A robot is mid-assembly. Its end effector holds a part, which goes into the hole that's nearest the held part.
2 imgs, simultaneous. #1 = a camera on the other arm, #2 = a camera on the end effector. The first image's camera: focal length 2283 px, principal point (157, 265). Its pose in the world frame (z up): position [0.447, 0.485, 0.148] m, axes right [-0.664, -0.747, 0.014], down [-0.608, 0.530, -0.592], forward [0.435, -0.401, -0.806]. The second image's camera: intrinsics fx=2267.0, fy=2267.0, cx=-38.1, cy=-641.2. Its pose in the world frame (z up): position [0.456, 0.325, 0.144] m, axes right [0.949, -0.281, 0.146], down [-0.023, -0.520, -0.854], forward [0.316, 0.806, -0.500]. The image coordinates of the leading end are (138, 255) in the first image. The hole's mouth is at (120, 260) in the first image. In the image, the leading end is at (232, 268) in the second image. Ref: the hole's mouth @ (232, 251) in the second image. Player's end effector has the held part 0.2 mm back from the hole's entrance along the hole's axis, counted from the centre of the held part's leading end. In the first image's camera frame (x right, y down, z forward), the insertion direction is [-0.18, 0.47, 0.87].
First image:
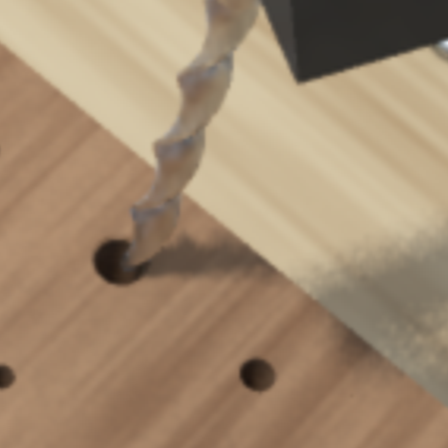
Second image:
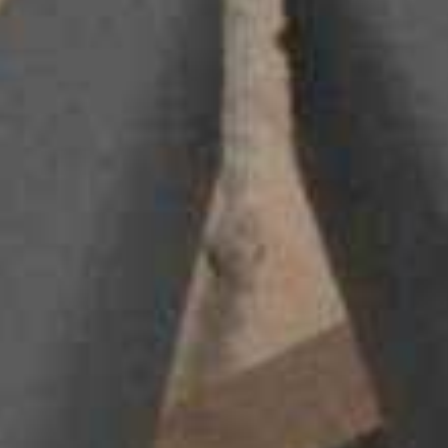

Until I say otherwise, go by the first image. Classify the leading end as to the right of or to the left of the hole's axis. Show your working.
Leading end at (138, 255), hole at (120, 260)
Gap along the axis ≈ 0.2 mm
Pushed straight in, it lands at (138, 256)
Its miss has a component of 15.9 px to the right
Scale that way ≈ 13.3 px/mm
Offset = 15.9 / 13.3 = 1.2 mm
Answer: Right

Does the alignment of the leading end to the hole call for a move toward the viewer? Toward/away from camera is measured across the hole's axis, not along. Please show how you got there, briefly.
The first image: leading end at (138, 255), hole at (120, 260)
The second image: leading end at (232, 268), hole at (232, 251)
Let g be the gap along the axis, d the offset away from the first image's camera, and s the offset to the right in the first image
s ≈ 1.2 mm
In the first image it looks 0.8 mm out along the axis: 0.5 g + 0.87 d - 0.01 s = 0.8
In the second image it looks -1.2 mm out along the axis: 0.54 g - 0.47 d - 0.69 s = -1.2
Solving: g = 0.1 mm, d = 0.9 mm
Answer: Yes

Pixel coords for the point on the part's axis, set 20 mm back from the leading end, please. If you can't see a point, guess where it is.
(190, 116)

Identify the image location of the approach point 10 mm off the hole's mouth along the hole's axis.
(143, 194)

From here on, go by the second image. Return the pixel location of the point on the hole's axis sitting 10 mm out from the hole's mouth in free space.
(235, 167)

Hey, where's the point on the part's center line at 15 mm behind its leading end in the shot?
(237, 140)

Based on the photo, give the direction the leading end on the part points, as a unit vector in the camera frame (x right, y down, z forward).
[0.05, 0.81, 0.58]

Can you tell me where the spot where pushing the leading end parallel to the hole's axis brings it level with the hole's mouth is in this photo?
(232, 269)
